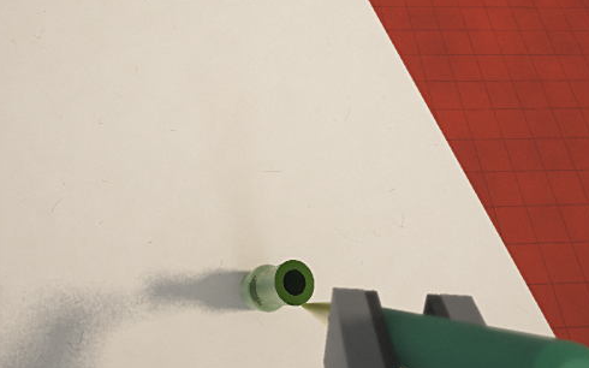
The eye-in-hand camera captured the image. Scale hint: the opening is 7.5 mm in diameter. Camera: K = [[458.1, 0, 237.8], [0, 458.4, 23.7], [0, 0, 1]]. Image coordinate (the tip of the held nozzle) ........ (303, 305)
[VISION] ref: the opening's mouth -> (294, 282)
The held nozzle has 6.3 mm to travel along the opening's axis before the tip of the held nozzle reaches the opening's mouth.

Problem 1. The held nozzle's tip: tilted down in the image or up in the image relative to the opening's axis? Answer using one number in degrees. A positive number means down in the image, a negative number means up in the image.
-2
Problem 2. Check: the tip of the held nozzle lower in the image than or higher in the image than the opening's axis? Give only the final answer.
Lower
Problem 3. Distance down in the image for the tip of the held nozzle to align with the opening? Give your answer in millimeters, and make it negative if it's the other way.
-6.5
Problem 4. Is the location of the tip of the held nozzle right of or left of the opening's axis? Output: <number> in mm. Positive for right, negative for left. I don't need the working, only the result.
1.4
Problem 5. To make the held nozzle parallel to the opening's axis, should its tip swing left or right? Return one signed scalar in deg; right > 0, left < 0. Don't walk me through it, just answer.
-1
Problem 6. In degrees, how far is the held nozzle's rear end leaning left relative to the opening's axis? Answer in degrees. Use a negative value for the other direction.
1
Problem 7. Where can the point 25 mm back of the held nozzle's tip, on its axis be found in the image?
(319, 311)
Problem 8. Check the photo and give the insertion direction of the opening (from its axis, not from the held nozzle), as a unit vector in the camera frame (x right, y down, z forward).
[-0.06, 0.51, 0.86]
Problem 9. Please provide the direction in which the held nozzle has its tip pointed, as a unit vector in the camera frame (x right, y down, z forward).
[-0.04, 0.48, 0.87]
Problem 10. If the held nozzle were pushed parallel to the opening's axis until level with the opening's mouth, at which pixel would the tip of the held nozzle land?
(300, 305)
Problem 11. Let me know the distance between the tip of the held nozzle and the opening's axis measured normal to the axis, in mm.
6.7
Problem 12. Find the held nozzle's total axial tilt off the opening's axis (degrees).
2
